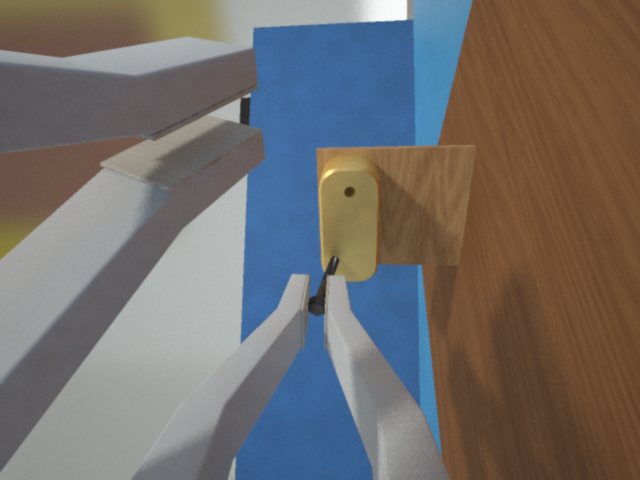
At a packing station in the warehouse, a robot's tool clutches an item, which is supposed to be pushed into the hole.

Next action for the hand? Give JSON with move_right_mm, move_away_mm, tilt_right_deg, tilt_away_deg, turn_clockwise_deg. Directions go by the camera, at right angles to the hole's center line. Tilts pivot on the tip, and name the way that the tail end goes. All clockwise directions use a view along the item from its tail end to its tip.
{"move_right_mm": 4.5, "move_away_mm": -36.8, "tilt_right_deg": 9, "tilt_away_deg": -6, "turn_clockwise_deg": 0}
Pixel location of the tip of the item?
(334, 259)
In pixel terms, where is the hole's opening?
(349, 192)
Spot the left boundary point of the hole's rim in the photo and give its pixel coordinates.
(344, 191)
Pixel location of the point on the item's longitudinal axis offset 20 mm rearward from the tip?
(325, 283)
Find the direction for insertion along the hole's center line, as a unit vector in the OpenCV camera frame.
[0.09, -0.44, 0.89]
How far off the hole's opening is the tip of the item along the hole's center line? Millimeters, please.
0.6 mm
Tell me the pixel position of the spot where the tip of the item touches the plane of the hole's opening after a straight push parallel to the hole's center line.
(334, 259)
